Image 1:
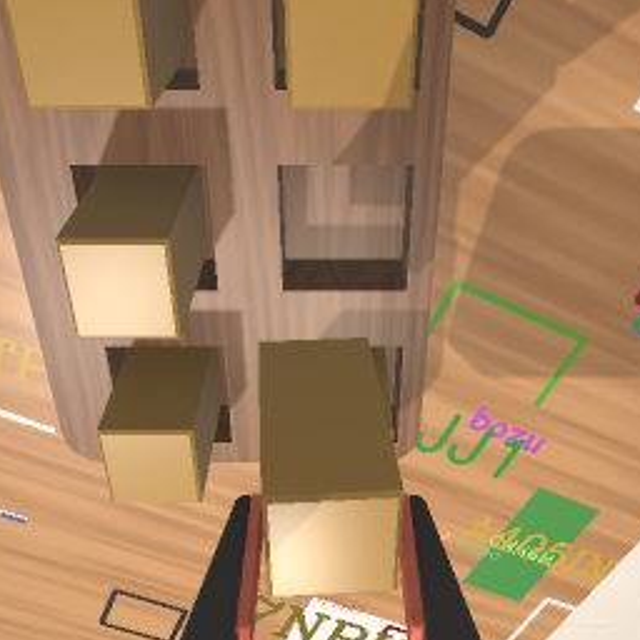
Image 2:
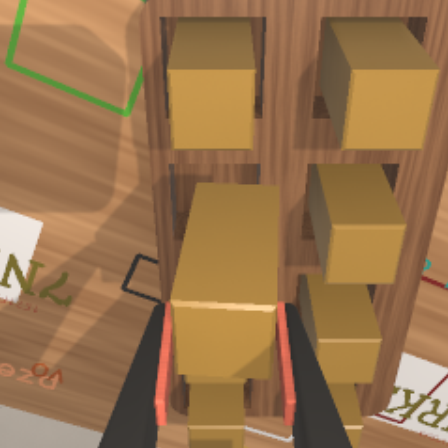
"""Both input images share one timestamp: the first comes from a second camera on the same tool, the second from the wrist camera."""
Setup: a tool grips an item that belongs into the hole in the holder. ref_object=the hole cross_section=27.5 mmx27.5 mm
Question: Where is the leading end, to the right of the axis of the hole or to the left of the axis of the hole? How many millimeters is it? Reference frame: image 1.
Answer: 6 mm left

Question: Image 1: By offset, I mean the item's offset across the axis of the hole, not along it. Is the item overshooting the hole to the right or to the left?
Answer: left

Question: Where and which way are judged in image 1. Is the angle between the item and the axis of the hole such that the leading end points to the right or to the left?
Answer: Left

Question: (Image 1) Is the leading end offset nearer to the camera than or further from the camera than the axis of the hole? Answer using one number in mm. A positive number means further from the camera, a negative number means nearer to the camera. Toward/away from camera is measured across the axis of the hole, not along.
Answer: +16

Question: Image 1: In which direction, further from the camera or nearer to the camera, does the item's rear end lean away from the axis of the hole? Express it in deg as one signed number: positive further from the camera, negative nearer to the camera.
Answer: -1

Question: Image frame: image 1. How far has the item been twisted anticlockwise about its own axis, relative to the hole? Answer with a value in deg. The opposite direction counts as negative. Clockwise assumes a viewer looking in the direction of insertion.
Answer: 0

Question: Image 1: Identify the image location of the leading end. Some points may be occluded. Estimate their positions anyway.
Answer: [313, 384]

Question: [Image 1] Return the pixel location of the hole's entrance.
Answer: [345, 230]

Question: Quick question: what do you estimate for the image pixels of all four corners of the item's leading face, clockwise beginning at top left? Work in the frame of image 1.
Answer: [262, 343], [363, 339], [360, 421], [267, 425]

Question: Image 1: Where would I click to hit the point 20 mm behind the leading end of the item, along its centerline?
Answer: [321, 446]

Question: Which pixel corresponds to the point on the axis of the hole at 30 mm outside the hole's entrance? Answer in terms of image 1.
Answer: [347, 295]

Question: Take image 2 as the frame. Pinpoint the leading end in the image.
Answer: [237, 217]

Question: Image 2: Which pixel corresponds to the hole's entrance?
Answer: [215, 203]

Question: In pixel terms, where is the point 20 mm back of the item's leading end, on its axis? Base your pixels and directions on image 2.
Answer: [232, 265]

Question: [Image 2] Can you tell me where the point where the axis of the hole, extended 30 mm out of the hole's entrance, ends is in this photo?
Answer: [213, 260]

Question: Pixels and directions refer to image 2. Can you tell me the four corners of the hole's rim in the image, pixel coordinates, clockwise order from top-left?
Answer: [168, 163], [260, 163], [257, 239], [173, 239]

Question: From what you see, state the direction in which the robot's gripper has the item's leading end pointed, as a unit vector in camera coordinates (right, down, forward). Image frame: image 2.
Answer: [0.08, -0.62, 0.78]

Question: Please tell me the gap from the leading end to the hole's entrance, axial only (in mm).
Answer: 34

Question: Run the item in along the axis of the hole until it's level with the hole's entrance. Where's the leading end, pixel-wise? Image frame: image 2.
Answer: [235, 155]

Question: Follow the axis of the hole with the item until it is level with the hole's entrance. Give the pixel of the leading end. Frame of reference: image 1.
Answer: [316, 301]
